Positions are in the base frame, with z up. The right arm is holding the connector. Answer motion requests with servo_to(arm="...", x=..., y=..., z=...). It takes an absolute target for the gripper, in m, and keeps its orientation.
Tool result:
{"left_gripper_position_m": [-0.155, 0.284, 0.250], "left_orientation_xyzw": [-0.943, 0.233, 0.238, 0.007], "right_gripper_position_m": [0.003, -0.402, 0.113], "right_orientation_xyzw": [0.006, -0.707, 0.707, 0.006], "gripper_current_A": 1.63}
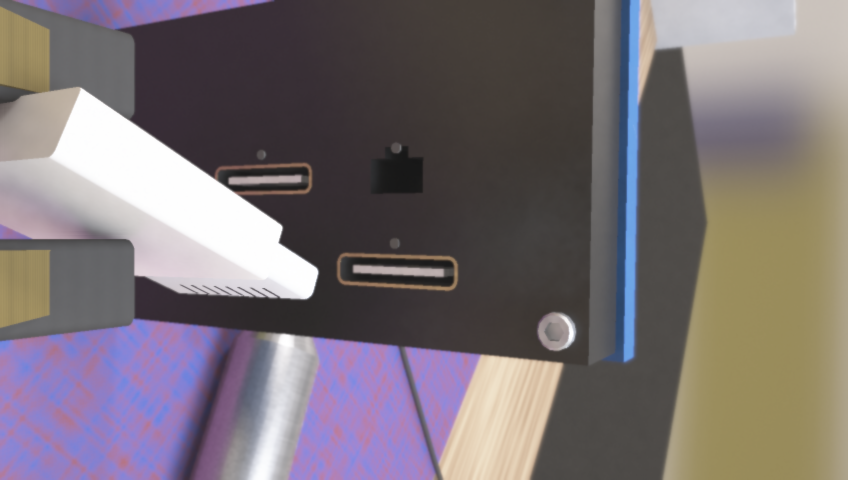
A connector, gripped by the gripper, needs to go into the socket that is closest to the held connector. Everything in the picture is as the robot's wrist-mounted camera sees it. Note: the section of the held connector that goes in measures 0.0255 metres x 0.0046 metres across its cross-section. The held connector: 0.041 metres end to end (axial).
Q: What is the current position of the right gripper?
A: [0.003, -0.402, 0.113]
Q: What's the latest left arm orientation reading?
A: [-0.943, 0.233, 0.238, 0.007]
